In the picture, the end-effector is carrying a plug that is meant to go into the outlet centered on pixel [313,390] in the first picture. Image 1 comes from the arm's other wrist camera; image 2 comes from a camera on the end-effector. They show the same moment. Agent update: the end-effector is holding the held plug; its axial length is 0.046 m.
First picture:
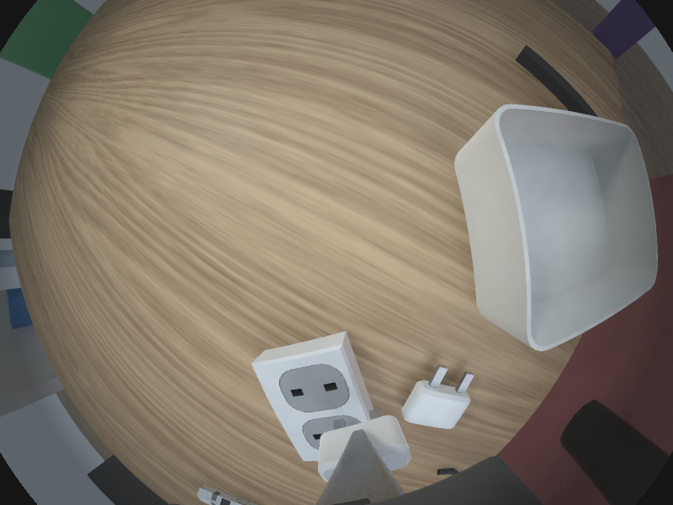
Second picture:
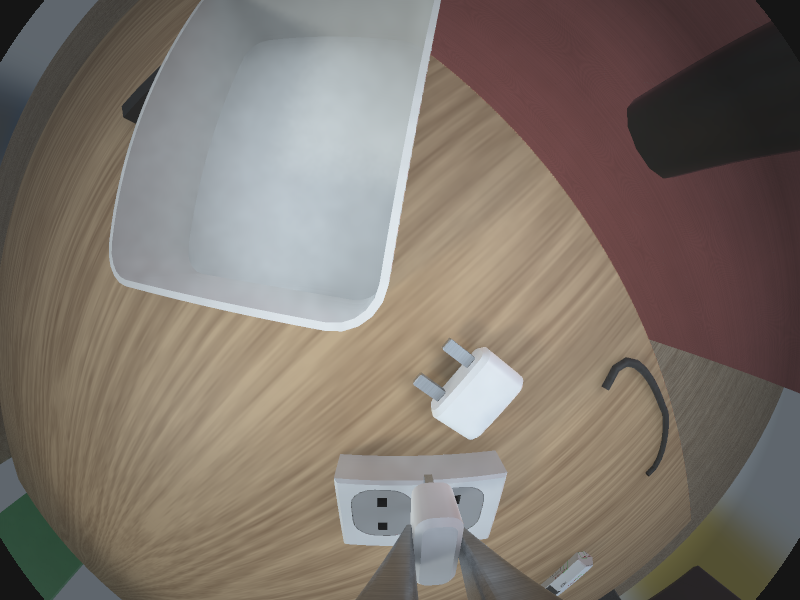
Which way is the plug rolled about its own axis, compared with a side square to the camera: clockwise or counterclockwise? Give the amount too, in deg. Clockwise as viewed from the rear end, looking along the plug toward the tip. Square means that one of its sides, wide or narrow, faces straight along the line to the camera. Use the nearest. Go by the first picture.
10° counterclockwise
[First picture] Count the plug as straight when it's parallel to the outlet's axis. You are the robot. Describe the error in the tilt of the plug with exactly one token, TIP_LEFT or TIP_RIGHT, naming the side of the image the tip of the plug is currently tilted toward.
TIP_LEFT
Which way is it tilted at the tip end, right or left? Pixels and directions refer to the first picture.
left
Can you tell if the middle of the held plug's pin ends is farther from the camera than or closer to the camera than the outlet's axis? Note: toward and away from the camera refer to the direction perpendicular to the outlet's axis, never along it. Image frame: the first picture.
farther
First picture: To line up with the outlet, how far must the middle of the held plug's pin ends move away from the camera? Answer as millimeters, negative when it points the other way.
-10
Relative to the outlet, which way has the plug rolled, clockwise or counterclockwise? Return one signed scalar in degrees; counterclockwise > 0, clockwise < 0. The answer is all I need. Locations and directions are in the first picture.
0
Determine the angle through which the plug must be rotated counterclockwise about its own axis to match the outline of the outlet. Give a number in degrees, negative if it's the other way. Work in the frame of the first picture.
0
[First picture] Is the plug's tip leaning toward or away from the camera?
It's leaning away from the camera.
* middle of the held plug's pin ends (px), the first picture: (357, 416)
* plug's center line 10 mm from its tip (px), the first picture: (358, 426)
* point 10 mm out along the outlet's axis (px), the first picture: (309, 399)
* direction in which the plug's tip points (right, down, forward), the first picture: [-0.01, 0.04, 1.00]
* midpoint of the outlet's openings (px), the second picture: (382, 514)
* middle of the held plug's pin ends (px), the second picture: (426, 495)
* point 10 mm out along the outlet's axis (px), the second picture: (381, 527)
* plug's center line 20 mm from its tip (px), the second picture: (430, 520)
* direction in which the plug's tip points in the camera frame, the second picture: [-0.01, 0.04, 1.00]
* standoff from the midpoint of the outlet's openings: 5 mm
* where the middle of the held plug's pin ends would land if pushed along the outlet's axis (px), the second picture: (425, 489)
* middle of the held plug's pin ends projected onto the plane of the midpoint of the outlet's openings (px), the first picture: (357, 411)
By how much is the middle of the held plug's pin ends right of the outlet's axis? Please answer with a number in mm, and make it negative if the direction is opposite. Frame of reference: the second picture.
+24
